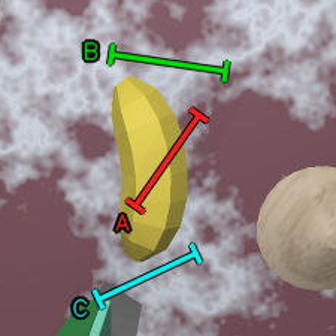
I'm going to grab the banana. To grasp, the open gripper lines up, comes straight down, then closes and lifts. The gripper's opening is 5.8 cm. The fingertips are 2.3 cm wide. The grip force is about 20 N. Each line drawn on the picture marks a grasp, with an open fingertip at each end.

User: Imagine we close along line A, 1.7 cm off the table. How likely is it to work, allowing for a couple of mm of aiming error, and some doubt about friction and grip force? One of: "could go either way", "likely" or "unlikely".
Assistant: unlikely
